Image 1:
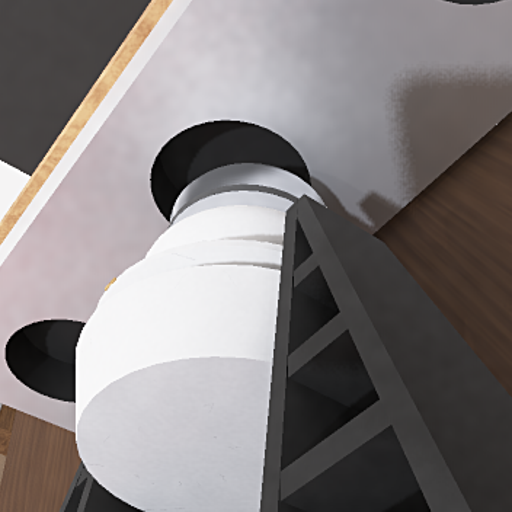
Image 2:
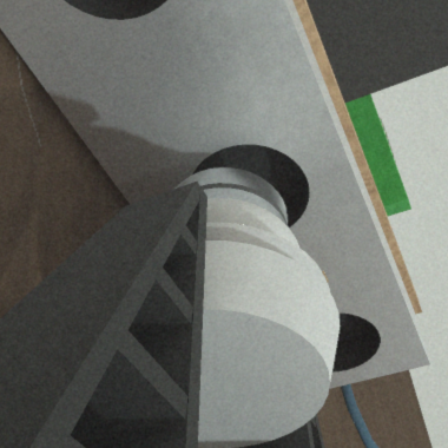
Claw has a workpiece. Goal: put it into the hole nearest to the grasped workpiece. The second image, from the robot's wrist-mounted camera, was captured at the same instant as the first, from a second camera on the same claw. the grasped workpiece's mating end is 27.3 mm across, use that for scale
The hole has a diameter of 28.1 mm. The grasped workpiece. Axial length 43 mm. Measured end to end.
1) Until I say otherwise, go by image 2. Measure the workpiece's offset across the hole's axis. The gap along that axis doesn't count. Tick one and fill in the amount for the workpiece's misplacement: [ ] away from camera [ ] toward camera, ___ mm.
Away from camera, 1.8 mm
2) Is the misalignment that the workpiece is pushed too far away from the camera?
Yes
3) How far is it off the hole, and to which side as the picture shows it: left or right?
4.9 mm to the left
